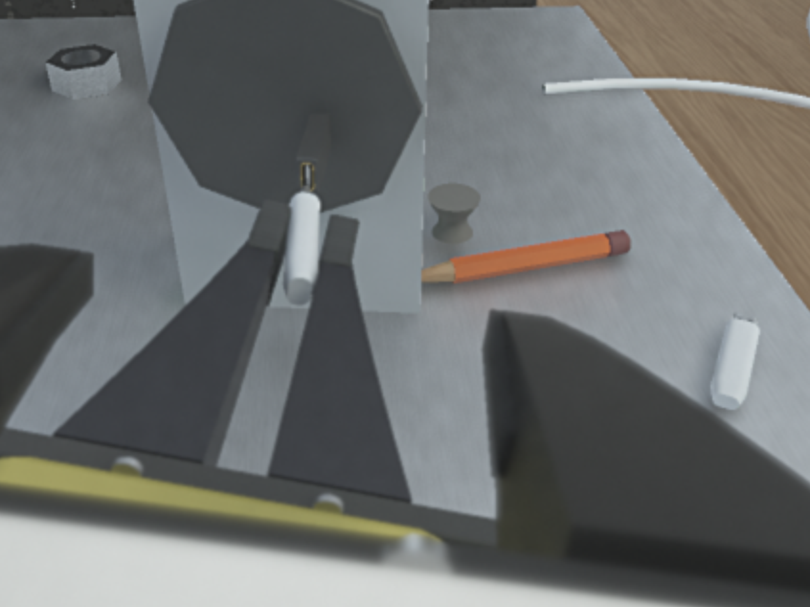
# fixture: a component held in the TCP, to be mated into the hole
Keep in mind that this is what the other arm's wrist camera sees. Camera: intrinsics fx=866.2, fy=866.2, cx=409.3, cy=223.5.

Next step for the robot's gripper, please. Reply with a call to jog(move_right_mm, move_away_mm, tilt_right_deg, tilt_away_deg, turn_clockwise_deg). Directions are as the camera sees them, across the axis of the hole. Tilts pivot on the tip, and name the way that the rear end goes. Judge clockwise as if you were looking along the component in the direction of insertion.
jog(-0.9, -2.8, -6, 6, -11)
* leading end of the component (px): (304, 197)
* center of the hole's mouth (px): (307, 176)
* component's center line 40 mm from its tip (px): (300, 275)
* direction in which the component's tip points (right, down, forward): [-0.08, -0.50, 0.86]
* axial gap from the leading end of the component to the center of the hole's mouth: 0.0067 m
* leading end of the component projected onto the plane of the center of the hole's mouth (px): (308, 185)
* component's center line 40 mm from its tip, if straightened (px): (279, 283)
